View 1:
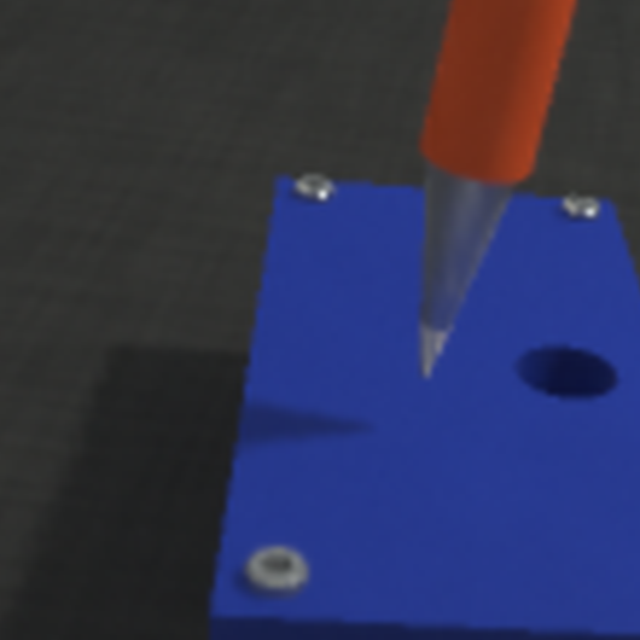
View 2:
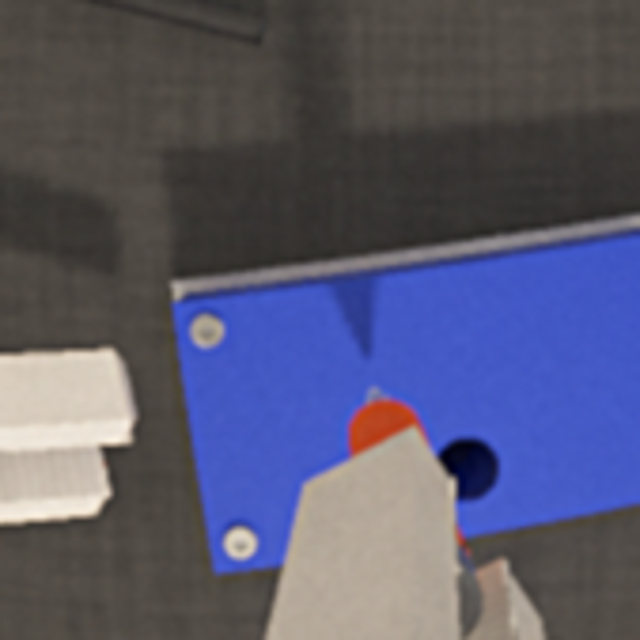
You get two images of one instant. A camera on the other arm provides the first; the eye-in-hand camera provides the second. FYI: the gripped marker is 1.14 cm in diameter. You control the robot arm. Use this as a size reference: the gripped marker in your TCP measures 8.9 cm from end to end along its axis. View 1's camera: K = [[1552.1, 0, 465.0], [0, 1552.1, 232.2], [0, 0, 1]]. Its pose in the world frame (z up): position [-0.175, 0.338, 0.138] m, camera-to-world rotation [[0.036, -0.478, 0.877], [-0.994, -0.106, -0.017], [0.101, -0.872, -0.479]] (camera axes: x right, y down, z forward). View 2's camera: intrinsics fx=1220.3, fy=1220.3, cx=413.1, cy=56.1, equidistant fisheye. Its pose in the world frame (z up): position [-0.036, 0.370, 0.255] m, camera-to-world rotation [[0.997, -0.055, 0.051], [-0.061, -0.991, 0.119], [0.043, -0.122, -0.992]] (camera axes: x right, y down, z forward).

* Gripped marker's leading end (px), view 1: (423, 373)
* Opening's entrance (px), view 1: (566, 371)
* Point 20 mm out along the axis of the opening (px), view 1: (588, 219)
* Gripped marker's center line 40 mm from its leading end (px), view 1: (506, 28)
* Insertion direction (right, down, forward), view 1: [-0.10, 0.90, 0.41]
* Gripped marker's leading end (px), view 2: (374, 391)
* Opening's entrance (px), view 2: (466, 469)
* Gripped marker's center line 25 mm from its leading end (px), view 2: (384, 432)
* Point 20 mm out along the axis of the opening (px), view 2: (485, 493)
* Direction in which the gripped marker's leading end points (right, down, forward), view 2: [-0.09, 0.01, 1.00]
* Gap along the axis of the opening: 7.1 mm
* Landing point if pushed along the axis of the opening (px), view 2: (371, 385)
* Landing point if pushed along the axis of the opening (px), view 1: (417, 430)
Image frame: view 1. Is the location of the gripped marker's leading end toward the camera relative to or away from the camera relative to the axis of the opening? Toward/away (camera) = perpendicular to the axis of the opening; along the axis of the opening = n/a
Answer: Toward
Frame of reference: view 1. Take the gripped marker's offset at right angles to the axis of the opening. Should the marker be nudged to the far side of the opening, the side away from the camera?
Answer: Yes
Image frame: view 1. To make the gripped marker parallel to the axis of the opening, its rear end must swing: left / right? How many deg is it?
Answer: Left, 7°
